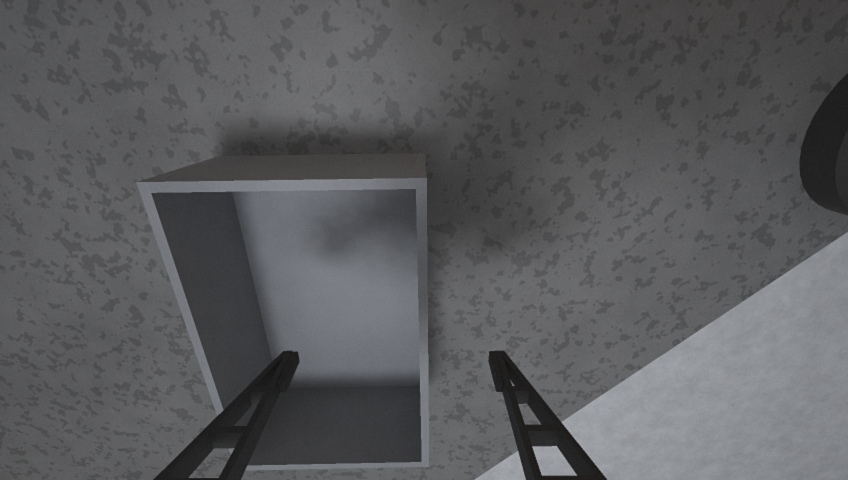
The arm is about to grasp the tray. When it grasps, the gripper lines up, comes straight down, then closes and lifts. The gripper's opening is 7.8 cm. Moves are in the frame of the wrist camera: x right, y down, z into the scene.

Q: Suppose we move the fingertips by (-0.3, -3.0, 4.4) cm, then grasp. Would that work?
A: Yes.

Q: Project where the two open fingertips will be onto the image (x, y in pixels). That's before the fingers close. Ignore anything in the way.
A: (323, 272) and (467, 273)
